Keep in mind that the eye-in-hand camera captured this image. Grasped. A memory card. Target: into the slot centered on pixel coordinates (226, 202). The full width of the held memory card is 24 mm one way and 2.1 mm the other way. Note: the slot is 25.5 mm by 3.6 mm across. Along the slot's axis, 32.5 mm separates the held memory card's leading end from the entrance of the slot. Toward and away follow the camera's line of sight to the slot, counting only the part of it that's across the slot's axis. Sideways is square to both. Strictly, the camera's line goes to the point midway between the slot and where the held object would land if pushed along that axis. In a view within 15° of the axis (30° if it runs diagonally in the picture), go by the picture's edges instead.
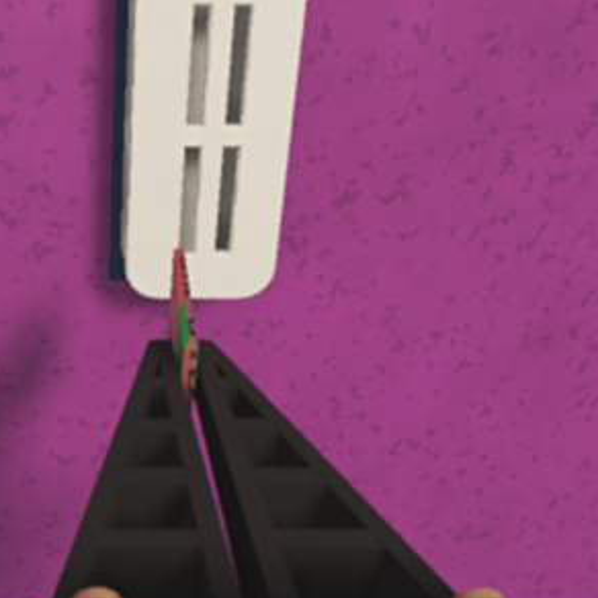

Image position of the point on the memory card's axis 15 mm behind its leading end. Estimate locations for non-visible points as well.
(179, 348)
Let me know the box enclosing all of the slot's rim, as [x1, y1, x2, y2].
[214, 148, 239, 254]
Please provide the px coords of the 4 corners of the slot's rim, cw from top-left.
(223, 148), (239, 148), (230, 254), (214, 254)
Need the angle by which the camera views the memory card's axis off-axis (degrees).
31.0
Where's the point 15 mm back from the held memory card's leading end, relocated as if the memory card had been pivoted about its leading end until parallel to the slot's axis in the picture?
(186, 345)
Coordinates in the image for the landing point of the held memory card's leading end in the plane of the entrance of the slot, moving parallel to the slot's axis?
(155, 236)
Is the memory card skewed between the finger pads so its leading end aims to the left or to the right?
right
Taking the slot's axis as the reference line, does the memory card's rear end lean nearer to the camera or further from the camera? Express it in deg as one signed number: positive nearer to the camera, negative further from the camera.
-0.5
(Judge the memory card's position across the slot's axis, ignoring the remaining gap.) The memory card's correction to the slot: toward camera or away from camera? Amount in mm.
Toward camera, 2 mm.
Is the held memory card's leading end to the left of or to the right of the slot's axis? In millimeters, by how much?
18 mm left
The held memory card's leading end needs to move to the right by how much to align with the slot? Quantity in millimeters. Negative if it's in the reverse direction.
18
